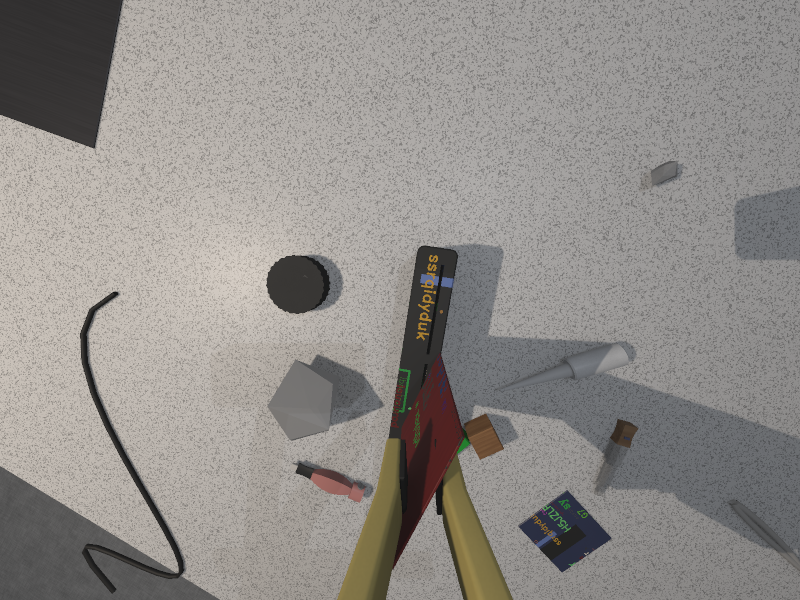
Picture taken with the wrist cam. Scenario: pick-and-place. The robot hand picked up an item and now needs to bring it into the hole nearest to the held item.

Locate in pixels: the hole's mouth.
[419, 405]
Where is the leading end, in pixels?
[420, 390]
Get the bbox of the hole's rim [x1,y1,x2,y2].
[411, 364, 427, 445]
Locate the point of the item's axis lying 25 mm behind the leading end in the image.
[421, 411]
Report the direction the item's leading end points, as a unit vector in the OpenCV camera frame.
[0.05, -0.13, 0.99]
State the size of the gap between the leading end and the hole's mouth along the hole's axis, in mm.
1.4
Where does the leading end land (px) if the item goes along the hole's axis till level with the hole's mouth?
[420, 389]
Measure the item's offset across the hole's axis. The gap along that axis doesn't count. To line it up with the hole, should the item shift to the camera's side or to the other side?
the other side
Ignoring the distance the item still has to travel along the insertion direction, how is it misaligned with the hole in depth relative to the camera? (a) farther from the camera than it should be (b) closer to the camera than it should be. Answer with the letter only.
b
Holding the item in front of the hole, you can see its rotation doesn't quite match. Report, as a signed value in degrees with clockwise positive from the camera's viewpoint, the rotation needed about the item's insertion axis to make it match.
-17 degrees
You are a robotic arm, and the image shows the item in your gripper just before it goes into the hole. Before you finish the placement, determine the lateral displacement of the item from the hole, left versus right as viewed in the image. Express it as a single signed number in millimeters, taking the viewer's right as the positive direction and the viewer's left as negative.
+1.3 mm
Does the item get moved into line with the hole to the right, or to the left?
left
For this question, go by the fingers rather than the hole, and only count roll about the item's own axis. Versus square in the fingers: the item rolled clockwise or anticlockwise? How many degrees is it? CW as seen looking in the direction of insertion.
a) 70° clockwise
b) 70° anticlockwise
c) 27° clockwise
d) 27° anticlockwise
c
